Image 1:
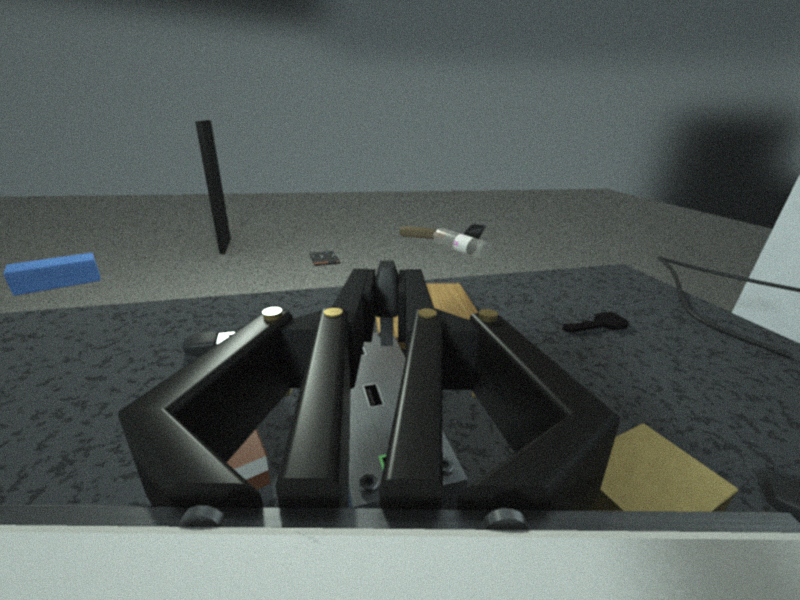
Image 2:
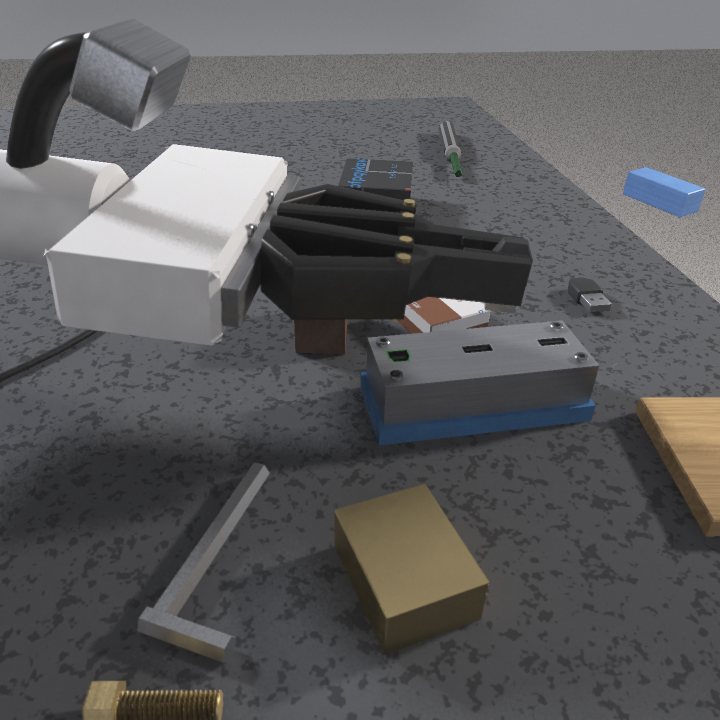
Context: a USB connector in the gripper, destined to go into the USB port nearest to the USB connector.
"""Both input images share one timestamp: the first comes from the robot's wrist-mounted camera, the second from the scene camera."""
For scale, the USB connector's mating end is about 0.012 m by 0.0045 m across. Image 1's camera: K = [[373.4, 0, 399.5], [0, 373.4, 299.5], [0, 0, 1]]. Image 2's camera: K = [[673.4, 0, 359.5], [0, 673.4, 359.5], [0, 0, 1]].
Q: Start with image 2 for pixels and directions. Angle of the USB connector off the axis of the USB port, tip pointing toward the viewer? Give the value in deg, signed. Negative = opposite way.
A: 2
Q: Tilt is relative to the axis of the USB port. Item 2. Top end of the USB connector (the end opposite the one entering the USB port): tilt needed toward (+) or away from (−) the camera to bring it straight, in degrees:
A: 2°
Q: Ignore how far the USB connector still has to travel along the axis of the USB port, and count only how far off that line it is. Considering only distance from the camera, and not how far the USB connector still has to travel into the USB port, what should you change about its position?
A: Move it farther from the camera
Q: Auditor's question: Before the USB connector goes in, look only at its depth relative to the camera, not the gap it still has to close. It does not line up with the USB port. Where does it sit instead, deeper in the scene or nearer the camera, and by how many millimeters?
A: Nearer the camera, 3.9 mm
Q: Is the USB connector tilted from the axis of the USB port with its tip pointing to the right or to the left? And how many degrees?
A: Left, 4 deg
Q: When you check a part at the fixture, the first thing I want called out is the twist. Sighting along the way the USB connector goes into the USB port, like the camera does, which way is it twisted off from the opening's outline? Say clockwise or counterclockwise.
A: clockwise
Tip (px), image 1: (387, 338)
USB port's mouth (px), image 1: (373, 395)
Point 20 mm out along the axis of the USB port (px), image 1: (373, 352)
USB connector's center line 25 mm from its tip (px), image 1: (386, 275)
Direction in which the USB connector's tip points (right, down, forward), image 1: [-0.01, 0.92, 0.38]
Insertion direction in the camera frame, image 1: [-0.04, 0.90, 0.44]
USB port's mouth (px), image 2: (477, 348)
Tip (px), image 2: (499, 309)
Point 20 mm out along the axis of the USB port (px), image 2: (483, 307)
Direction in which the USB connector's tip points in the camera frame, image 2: [-0.09, 0.83, 0.55]
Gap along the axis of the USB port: 22.3 mm
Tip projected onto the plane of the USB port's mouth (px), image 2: (491, 356)
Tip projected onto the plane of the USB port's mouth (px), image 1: (385, 385)
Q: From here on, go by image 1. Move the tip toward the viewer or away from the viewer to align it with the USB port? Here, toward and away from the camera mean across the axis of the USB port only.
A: Toward
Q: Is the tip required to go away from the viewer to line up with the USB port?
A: No
